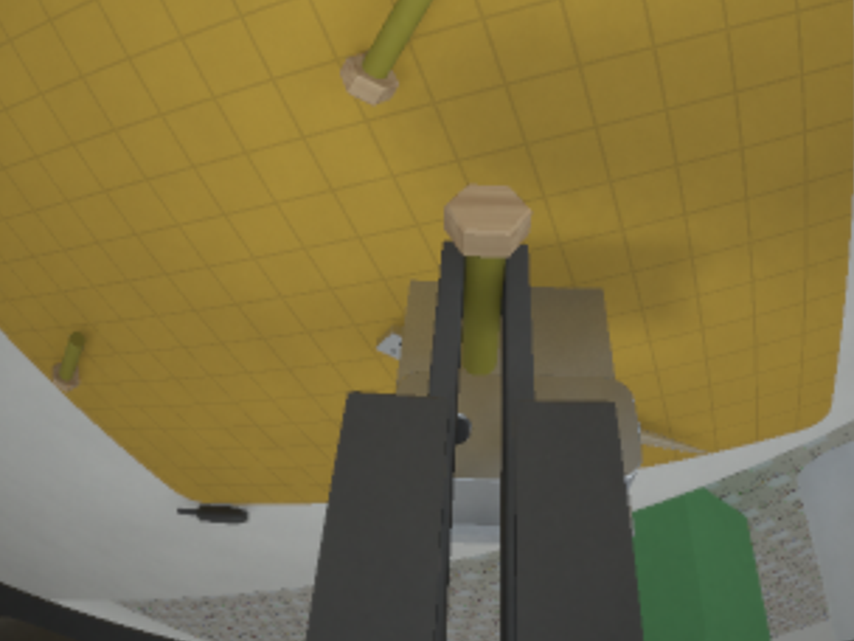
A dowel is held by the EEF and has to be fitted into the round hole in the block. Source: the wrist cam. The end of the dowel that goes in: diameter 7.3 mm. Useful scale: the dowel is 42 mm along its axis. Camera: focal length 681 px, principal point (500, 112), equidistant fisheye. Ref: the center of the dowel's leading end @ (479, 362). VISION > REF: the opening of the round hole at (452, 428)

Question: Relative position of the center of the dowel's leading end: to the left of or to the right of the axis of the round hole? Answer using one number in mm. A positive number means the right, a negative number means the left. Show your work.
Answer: Leading end at (479, 362), round hole at (452, 428)
Gap along the axis ≈ 21.8 mm
Pushed straight in, it lands at (475, 415)
Its miss has a component of 21.8 px to the right
Scale that way ≈ 4.35 px/mm
Offset = 21.8 / 4.35 = 5.0 mm
=> 5.0

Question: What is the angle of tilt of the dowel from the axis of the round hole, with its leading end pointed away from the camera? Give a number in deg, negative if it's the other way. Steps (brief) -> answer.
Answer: Leading end at (479, 362)
30 mm back along its center line: (485, 260)
If it were straight, that would be at (486, 263)
The difference has a component of 2.7 px further from the camera
At about 3.96 px/mm, that's 2.7 / 3.96 = 0.7 mm
Its rear end leans asin(0.7 / 30) = 1° that way, so its leading end points nearer to the camera
=> -1

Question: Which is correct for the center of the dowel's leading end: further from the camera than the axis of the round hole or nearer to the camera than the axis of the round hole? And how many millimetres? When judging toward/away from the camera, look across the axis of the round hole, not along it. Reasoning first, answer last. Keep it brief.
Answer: Leading end at (479, 362), round hole at (452, 428)
Gap along the axis ≈ 21.8 mm
Pushed straight in, it lands at (475, 415)
Its miss has a component of 13.9 px further from the camera
Scale that way ≈ 3.6 px/mm
Offset = 13.9 / 3.6 = 3.9 mm
=> further, 3.9 mm

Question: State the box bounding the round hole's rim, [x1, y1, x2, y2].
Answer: [435, 414, 470, 443]

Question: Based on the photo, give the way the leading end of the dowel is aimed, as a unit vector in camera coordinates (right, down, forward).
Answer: [-0.05, 0.85, 0.52]

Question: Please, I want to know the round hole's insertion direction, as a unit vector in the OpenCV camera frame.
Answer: [-0.07, 0.84, 0.54]
